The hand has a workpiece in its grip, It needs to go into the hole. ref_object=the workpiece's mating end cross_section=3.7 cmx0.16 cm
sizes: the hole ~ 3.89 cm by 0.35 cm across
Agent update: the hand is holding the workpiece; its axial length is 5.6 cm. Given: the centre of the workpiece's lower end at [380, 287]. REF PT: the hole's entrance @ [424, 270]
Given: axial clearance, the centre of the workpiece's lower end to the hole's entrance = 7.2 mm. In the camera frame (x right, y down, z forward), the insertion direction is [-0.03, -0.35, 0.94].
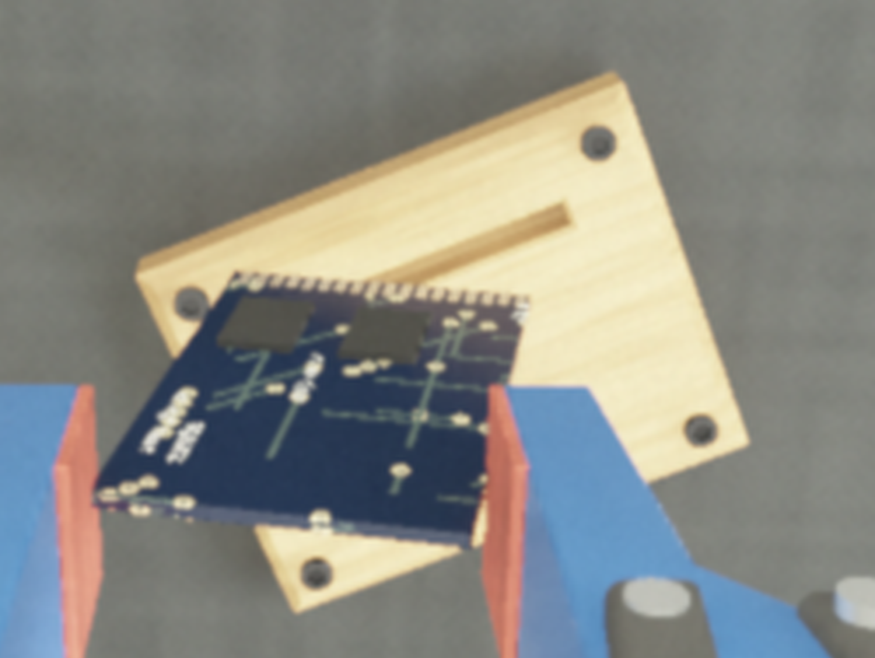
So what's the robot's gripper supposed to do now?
Swing the workpiece's rear end 13.6 deg right and 2.2 deg towards the camera, pivoting on its tip. Roll it 22.6 deg counterclockwise, as seen from its rear end. Shift the workpiece 0.0058 m right and 0.0014 m away from the camera. Then slide it straight in.
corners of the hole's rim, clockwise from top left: [278, 313], [563, 202], [572, 226], [288, 337]
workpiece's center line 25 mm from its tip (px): [340, 376]
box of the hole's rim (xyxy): [278, 202, 572, 337]
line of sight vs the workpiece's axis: 25.3 deg
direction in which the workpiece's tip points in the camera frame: [0.19, -0.42, 0.89]
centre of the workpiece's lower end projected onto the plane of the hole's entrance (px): [377, 269]
